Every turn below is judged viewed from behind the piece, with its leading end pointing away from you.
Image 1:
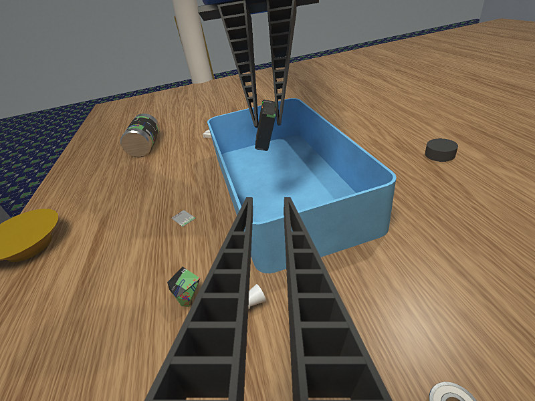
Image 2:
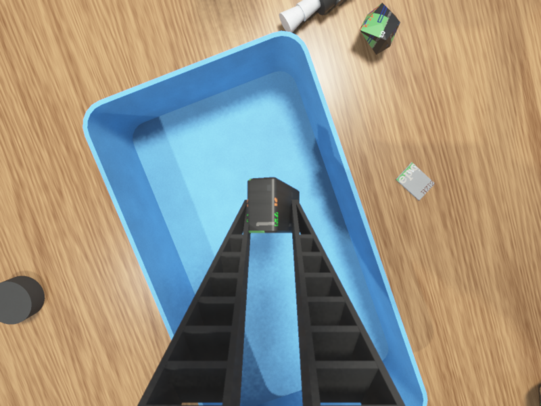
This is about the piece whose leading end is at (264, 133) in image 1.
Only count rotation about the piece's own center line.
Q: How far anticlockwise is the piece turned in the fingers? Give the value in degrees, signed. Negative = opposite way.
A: 19
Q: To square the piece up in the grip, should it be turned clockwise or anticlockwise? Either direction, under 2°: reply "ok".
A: Clockwise
